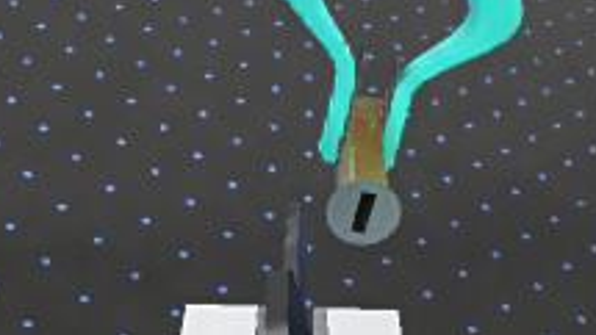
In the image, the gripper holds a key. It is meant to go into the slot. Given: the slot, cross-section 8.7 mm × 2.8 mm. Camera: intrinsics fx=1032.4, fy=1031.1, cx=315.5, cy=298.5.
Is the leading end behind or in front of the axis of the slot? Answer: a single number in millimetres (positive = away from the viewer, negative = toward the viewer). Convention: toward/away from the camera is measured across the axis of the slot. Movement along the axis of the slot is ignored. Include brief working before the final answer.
Leading end at [297, 208], slot at [363, 212]
Gap along the axis ≈ 4.3 mm
Pushed straight in, it lands at [297, 197]
Its miss has a component of 17.8 px toward the viewer
Scale that way ≈ 4.69 px/mm
Offset = 17.8 / 4.69 = 3.8 mm
Final answer: -3.8
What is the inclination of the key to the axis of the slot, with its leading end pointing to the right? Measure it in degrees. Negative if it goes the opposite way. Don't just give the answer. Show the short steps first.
Leading end at [297, 208]
30 mm back along its center line: [294, 299]
If it were straight, that would be at [294, 299]
The difference has a component of 0.0 px to the right
At about 6.28 px/mm, that's 0.0 / 6.28 = 0.0 mm
Its tail end leans asin(0.0 / 30) = 0° that way
Final answer: 0
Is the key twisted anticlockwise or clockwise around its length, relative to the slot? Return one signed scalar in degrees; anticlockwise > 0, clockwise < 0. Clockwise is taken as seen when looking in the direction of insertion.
25
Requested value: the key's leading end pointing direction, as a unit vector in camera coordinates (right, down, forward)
[0.00, -0.56, 0.83]
